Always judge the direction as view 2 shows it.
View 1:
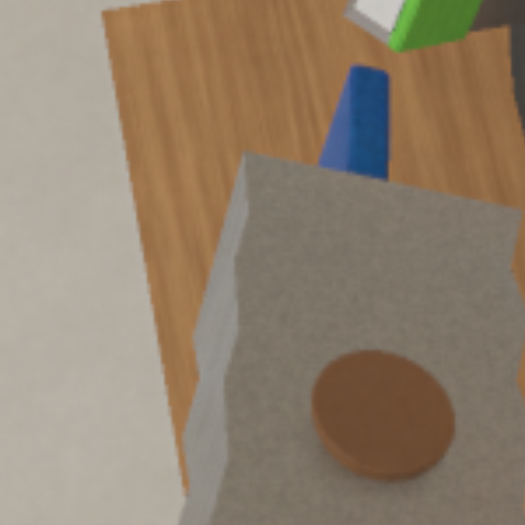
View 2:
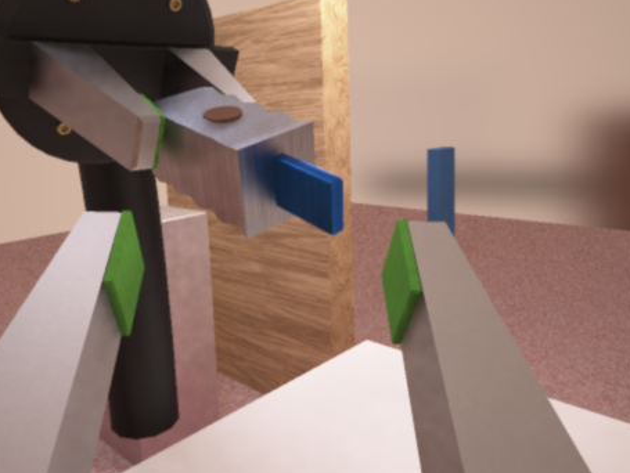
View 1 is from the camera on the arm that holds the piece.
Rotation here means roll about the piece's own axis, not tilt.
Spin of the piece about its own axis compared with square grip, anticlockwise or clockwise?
anticlockwise

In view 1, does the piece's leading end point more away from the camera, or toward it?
away
